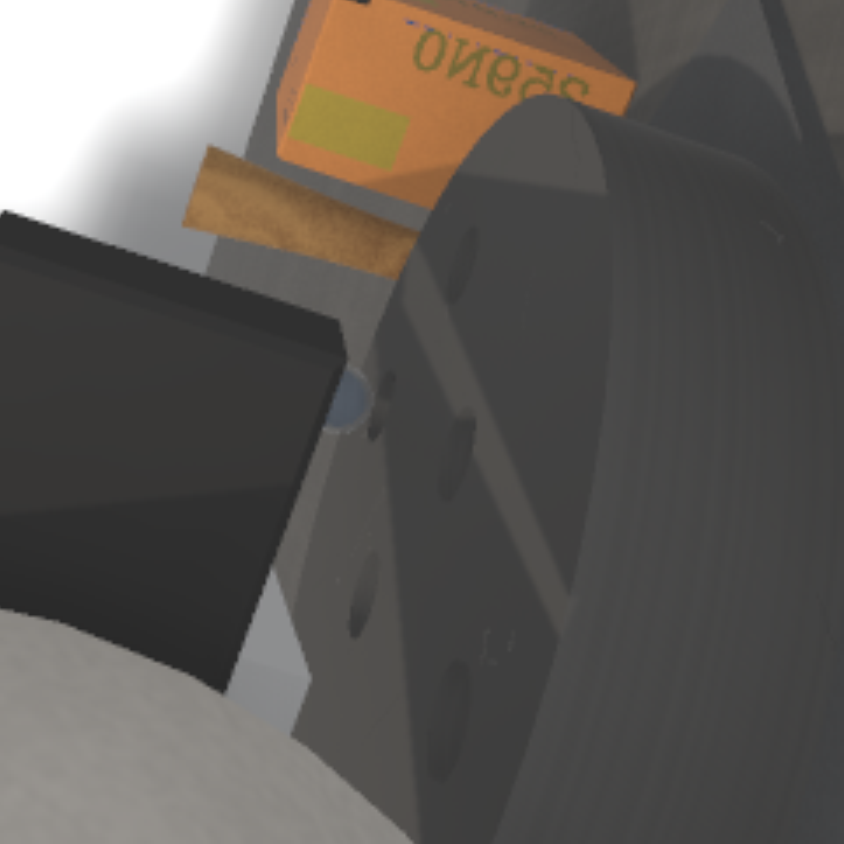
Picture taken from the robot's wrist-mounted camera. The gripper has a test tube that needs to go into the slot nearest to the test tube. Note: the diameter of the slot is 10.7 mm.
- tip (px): (369, 408)
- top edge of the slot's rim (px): (392, 368)
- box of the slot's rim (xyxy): [368, 368, 394, 442]
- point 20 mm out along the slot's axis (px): (247, 361)
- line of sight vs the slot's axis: 77 degrees
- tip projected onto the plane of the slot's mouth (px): (383, 413)
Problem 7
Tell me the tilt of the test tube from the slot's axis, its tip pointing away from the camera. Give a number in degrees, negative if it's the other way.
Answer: 0
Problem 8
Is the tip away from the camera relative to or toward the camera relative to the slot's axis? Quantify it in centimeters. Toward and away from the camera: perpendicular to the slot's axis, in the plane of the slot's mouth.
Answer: Can't tell exactly from this view: probably between 0.50 cm toward and 0.50 cm away. A closer look or another angle would help.
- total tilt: 0 degrees
